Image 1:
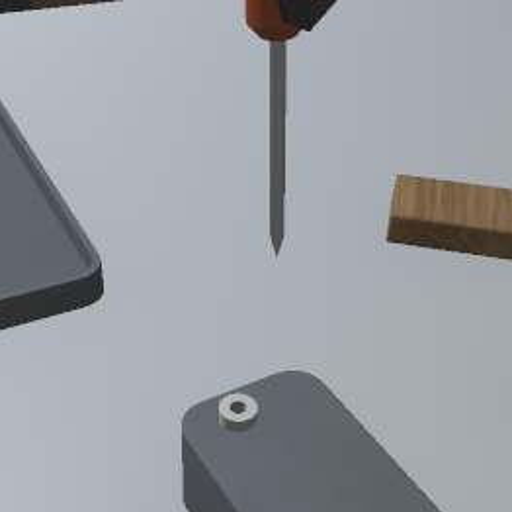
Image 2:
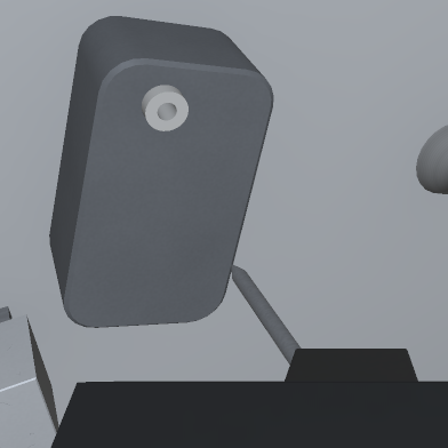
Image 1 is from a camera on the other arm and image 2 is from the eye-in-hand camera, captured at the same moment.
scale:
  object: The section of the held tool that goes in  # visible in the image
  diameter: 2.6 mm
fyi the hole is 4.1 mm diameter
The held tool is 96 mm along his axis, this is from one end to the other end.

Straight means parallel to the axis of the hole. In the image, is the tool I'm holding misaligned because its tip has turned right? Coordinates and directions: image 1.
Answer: Yes
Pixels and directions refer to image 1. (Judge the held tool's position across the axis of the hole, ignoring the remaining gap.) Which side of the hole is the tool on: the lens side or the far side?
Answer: the lens side
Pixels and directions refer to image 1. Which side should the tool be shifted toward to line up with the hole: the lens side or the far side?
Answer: the far side
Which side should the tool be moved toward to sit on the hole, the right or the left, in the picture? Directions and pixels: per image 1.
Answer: left
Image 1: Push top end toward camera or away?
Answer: toward
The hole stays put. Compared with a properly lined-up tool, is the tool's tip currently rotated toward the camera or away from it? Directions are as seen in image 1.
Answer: The tip is rotated 6° toward the camera.
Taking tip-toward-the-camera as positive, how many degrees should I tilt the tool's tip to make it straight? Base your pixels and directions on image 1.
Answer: -6 degrees
